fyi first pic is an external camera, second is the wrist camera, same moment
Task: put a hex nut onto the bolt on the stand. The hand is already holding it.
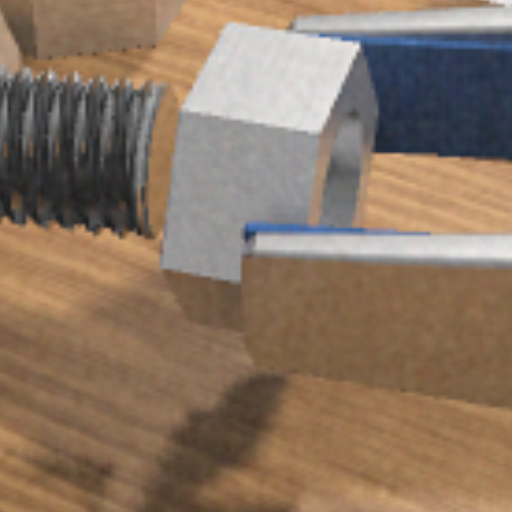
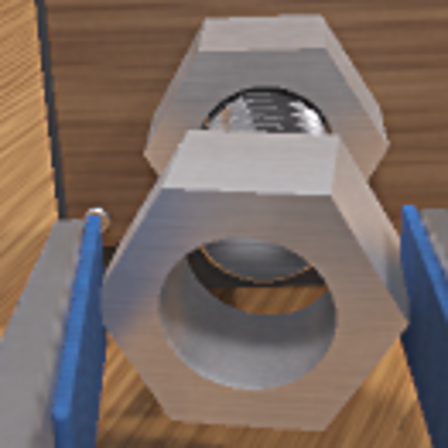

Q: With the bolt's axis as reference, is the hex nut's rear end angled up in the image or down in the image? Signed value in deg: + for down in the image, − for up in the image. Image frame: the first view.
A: 4
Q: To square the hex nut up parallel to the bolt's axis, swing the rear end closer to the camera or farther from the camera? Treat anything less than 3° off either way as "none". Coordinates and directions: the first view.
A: Farther
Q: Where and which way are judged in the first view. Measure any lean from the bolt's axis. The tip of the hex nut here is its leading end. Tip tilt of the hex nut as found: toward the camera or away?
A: As found, the tip is tilted 4° away from the camera.
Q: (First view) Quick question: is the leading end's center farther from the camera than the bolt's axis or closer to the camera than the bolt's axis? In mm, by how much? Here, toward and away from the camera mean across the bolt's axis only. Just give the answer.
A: 0.6 mm farther
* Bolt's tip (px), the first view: x=163, y=161
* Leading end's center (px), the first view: x=206, y=172
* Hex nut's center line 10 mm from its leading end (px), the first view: x=284, y=186
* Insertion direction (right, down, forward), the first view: [-0.98, -0.08, 0.21]
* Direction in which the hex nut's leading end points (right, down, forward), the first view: [-0.95, -0.14, 0.29]
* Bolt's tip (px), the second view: x=264, y=221
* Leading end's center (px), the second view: x=263, y=246
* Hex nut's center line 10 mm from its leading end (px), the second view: x=254, y=286
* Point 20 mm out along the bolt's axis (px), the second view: x=261, y=298
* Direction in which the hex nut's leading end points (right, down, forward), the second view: [0.17, -0.30, 0.94]
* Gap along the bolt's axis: 5.3 mm
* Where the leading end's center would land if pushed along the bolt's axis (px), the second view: x=264, y=227
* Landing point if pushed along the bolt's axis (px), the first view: x=164, y=167
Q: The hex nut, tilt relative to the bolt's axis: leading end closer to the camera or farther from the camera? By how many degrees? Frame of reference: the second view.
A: 1° closer
